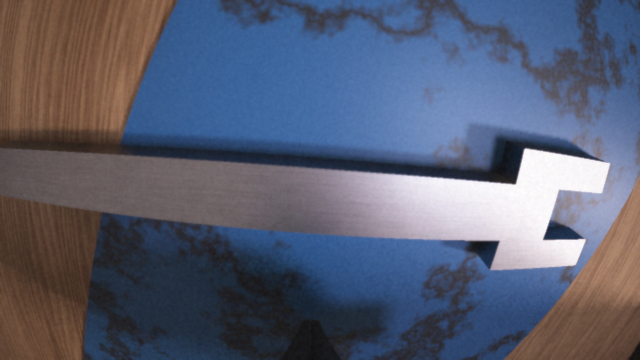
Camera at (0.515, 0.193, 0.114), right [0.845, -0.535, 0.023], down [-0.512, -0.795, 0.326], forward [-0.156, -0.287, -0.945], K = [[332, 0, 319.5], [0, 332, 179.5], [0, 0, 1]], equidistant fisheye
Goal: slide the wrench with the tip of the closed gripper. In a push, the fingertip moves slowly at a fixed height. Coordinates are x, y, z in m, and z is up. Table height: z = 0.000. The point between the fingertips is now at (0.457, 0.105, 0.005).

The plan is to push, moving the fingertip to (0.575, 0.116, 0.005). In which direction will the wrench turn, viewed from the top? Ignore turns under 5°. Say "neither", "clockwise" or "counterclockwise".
counterclockwise
